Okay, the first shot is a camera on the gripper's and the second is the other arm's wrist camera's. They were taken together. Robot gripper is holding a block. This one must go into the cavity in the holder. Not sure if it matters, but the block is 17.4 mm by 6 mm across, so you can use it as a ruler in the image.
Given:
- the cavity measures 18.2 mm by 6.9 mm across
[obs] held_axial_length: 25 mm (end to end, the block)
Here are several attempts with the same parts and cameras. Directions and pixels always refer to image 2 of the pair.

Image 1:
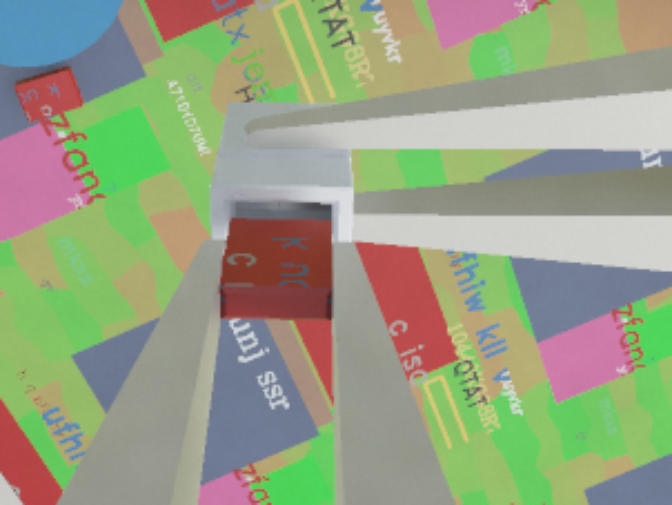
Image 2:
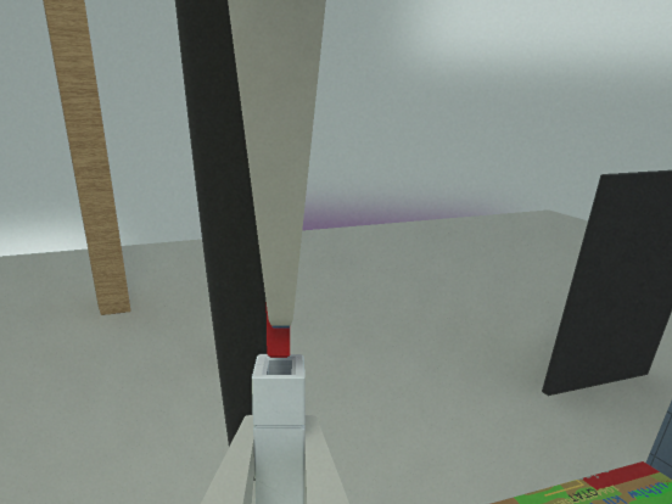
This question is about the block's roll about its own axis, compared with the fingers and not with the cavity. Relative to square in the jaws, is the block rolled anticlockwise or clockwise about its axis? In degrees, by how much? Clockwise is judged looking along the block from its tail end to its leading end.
0°
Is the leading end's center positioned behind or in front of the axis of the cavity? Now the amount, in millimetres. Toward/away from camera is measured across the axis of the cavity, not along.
0.0 mm
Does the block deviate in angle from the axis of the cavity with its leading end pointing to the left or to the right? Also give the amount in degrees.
0°
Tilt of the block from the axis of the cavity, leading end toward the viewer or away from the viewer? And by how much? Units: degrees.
0°
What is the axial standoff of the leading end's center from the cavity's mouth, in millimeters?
3.9

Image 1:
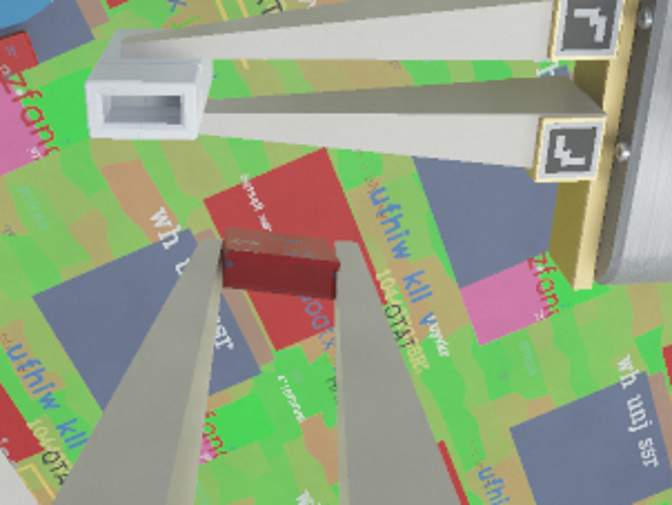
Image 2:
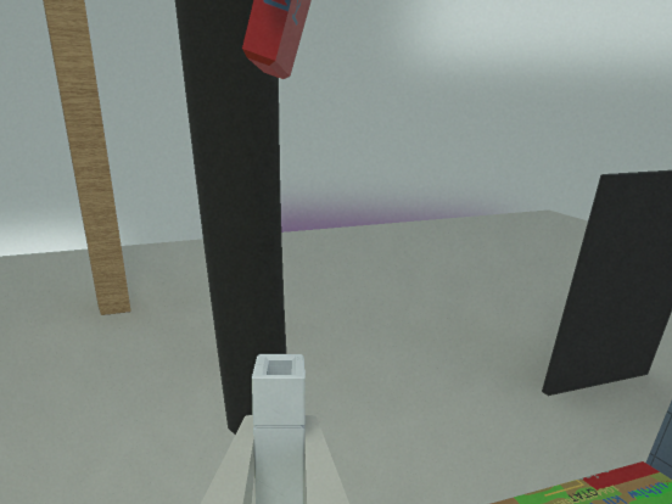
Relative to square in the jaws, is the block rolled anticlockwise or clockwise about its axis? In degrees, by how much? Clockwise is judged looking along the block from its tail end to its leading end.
7° clockwise
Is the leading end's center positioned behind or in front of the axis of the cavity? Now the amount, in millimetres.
32.7 mm in front
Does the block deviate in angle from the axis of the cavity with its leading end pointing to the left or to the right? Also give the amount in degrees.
18° left
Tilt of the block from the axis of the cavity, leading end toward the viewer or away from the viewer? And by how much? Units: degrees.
6° away
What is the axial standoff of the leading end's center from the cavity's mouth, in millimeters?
64.8

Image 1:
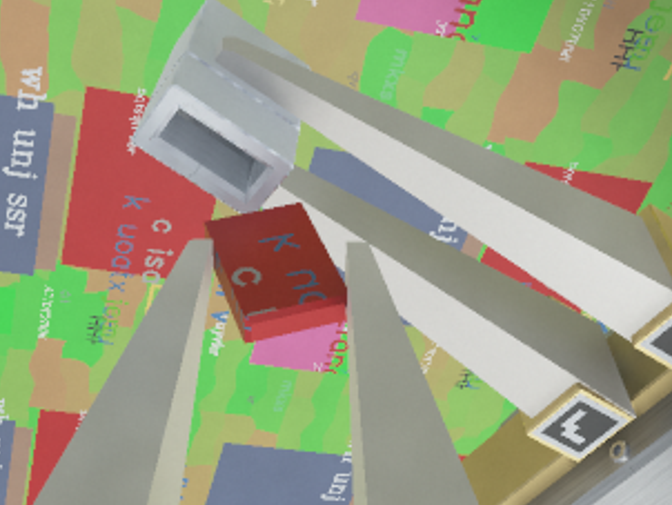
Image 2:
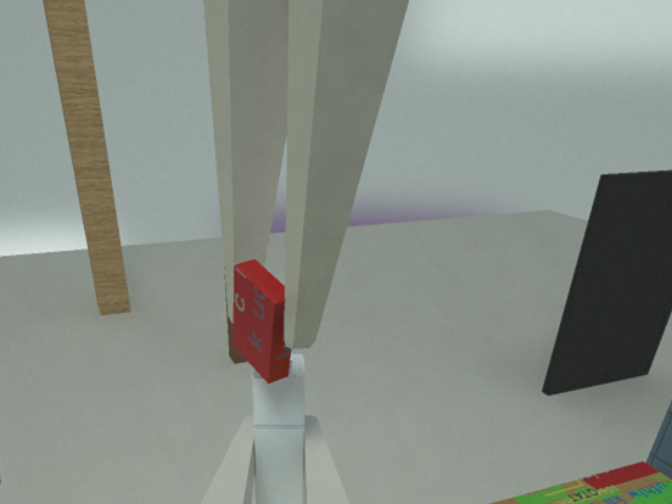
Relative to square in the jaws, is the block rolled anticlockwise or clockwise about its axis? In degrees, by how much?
1° clockwise
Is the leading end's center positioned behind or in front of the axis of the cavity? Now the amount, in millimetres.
11.8 mm in front
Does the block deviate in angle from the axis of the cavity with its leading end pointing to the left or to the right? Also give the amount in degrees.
4° left
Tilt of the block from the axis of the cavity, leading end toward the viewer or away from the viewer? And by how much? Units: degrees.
25° away
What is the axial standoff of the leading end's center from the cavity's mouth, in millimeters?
3.6

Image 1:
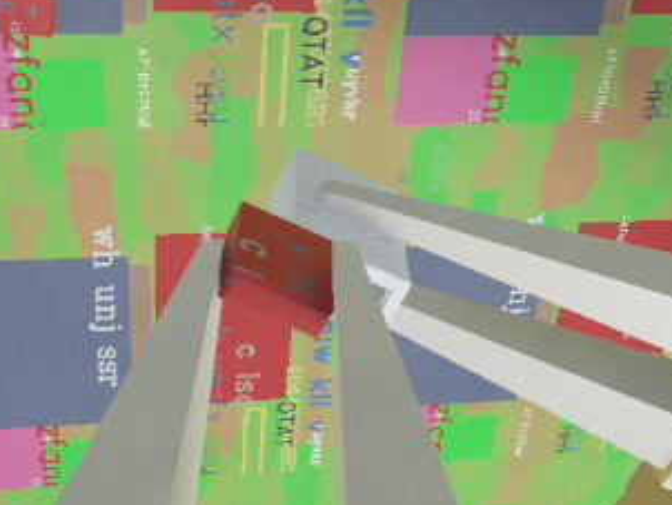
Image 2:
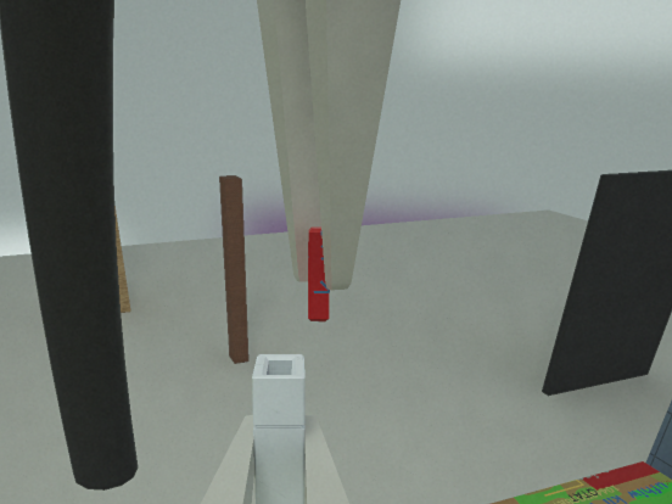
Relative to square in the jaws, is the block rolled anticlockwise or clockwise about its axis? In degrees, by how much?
25° clockwise
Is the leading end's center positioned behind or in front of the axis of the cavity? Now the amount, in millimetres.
16.8 mm behind
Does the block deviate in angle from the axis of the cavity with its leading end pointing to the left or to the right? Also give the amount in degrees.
0°
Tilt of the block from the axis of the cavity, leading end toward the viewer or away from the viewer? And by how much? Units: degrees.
0°
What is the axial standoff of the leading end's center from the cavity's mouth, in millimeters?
10.4

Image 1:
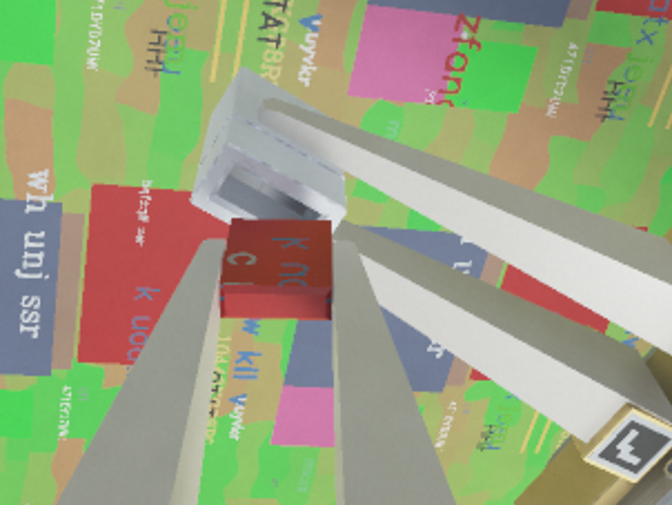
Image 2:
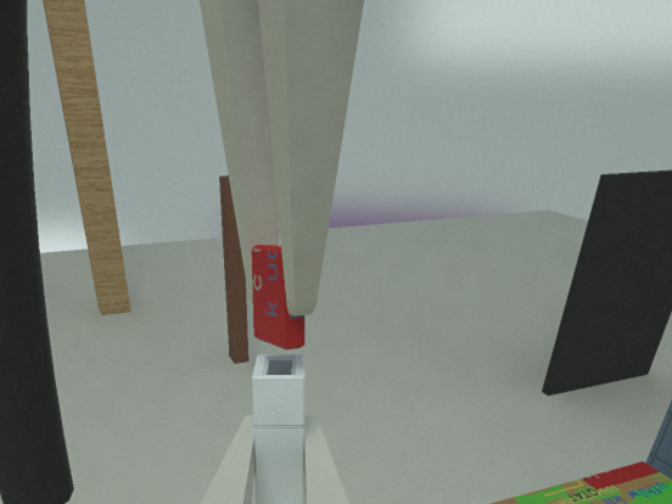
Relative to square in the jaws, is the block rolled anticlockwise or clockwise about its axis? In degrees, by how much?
0°
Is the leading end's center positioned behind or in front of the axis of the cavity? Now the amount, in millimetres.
3.1 mm in front
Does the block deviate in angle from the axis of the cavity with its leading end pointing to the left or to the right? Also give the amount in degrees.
0°
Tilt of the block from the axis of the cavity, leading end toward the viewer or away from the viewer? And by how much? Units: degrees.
1° toward
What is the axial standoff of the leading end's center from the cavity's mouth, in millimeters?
6.7

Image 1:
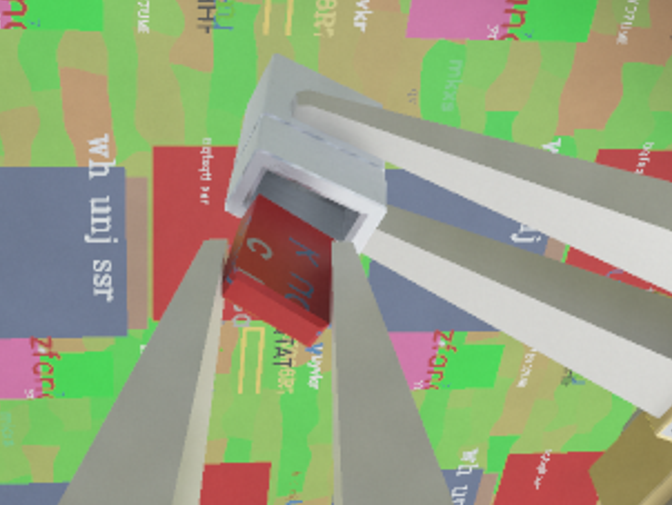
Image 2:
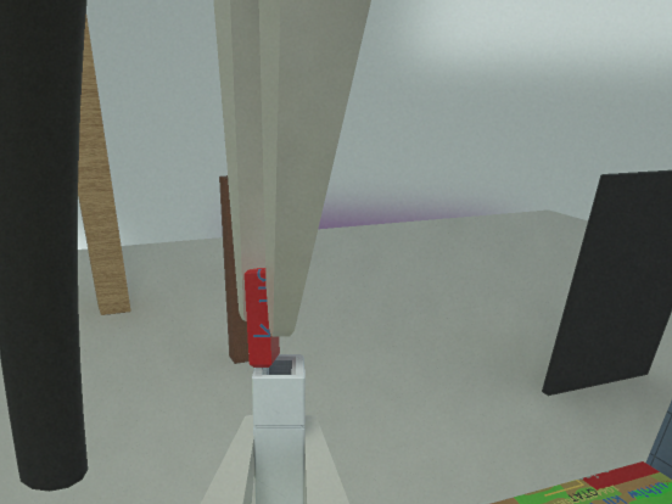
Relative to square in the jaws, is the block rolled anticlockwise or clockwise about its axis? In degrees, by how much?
31° clockwise
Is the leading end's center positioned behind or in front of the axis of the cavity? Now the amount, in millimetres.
0.4 mm behind
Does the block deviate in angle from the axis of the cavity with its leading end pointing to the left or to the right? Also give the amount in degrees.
2° right
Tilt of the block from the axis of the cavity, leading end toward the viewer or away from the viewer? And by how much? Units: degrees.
4° toward
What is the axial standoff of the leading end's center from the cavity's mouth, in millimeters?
0.7
